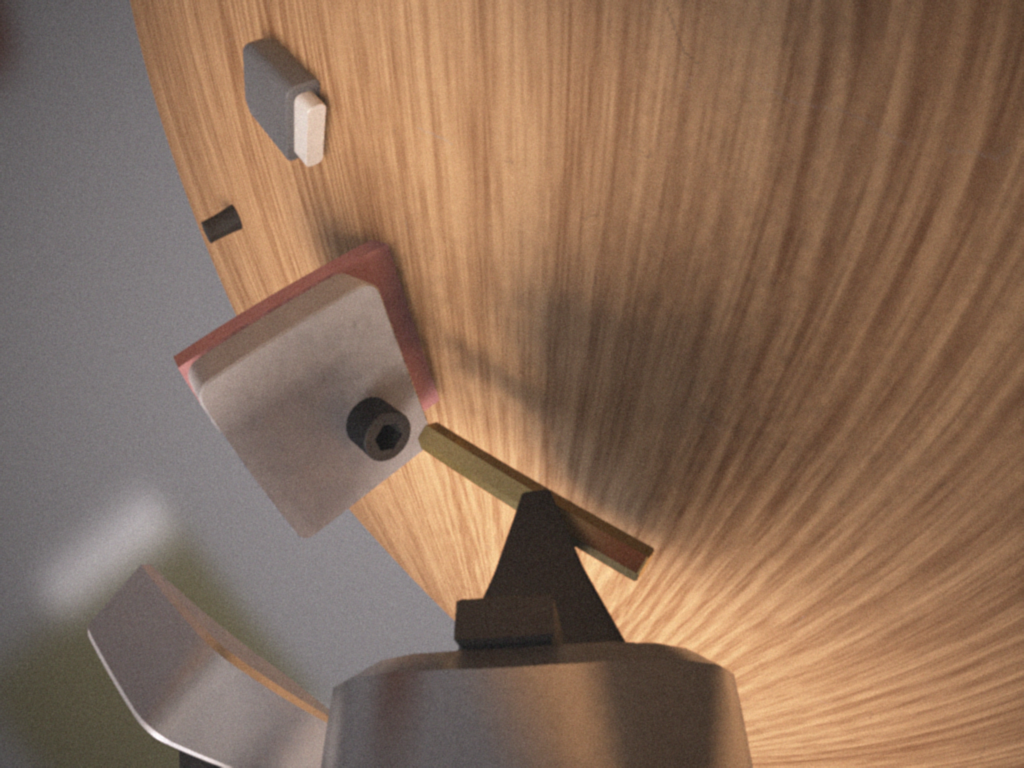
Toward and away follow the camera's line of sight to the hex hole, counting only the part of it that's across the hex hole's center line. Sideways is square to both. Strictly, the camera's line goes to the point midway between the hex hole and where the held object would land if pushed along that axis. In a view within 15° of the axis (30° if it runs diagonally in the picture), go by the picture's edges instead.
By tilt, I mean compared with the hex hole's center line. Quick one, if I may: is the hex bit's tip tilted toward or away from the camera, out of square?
Toward
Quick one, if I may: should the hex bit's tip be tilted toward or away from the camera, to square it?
Away
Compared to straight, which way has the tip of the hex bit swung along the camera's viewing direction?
Toward the camera
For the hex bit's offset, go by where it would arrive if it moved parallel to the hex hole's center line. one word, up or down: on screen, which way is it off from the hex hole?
up
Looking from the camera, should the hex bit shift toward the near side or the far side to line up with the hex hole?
Near side
